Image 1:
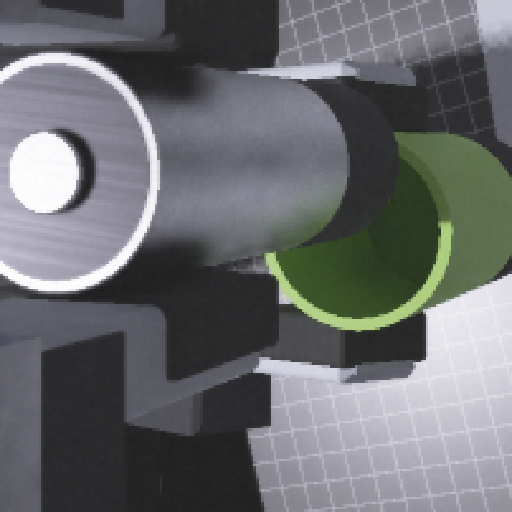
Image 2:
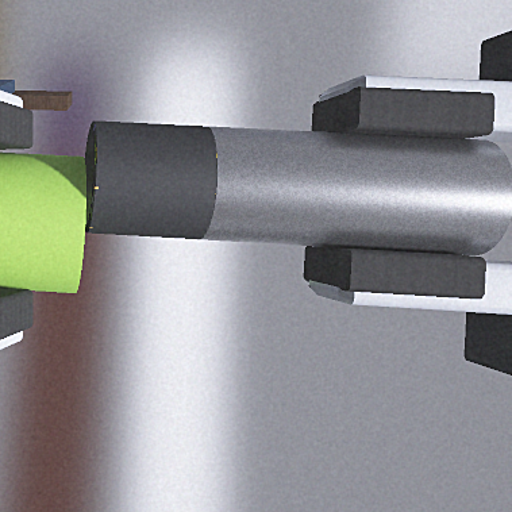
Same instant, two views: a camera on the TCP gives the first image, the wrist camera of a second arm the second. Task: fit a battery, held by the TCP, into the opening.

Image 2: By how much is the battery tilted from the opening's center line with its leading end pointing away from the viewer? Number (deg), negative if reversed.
0
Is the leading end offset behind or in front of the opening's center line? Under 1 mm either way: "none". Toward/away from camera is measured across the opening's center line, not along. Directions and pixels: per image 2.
In front
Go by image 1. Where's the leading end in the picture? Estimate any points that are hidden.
(323, 161)
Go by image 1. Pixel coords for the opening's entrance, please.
(353, 230)
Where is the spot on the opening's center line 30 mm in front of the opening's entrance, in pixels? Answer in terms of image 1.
(268, 246)
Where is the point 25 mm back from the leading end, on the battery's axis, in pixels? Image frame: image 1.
(250, 164)
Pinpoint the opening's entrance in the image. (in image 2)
(78, 224)
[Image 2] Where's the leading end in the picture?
(87, 176)
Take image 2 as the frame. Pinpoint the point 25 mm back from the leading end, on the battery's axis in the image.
(224, 184)
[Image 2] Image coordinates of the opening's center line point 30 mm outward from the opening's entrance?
(237, 233)
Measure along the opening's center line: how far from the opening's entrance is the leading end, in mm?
0.9 mm
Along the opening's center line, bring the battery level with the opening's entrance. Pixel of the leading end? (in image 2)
(83, 176)
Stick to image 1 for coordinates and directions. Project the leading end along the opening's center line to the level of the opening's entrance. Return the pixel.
(325, 161)
